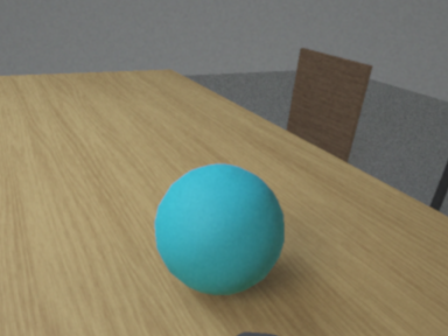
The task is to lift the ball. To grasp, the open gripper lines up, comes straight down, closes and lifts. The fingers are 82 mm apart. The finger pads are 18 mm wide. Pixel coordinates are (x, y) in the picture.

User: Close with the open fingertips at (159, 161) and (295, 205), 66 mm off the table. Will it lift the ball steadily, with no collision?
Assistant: No.
